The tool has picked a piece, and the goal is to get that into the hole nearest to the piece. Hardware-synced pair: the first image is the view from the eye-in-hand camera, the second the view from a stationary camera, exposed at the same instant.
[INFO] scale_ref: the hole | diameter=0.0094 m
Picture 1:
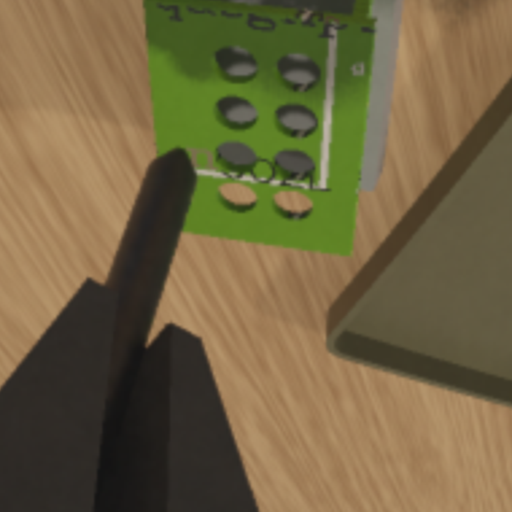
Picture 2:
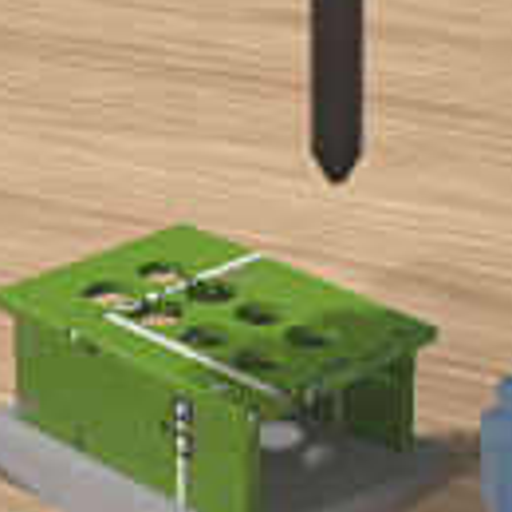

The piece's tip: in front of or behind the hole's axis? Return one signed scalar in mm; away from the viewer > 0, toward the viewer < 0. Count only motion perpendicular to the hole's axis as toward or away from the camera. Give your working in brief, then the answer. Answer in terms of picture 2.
Picture 2: tip at (336, 180), hole at (311, 335)
Picture 1: tip at (179, 153), hole at (234, 65)
Let g be the gap along the axis, d the offset away from picture 2's camera, and s the offset to the right in picture 2
s ≈ 3.9 mm
In picture 2 it looks 26.1 mm out along the axis: 0.9 g + 0.44 d = 26.1
In picture 1 it looks -4.2 mm across the axis (right is positive): -0.51 d - 0.86 s = -4.2
Solving: g = 28.2 mm, d = 1.7 mm
Final answer: 1.7

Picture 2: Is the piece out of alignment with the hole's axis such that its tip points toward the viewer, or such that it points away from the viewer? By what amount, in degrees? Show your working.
Tip at (336, 180)
30 mm back along its center line: (337, 11)
If it were straight, that would be at (339, 11)
The difference has a component of 0.3 px toward the viewer
At about 1.84 px/mm, that's 0.3 / 1.84 = 0.2 mm
Its back end leans asin(0.2 / 30) = 0° that way
Final answer: 0°

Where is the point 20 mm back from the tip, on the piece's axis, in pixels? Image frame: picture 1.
(151, 237)

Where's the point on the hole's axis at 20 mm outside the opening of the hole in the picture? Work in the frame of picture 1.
(212, 132)

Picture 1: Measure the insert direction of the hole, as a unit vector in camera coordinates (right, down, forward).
[0.21, -0.63, 0.75]

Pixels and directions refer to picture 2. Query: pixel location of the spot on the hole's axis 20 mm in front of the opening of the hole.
(313, 229)

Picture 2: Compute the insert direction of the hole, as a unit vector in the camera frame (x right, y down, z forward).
[-0.08, 0.92, 0.38]

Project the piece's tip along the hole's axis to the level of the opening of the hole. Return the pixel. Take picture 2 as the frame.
(334, 331)

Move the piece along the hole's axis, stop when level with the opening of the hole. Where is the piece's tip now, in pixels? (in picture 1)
(215, 56)
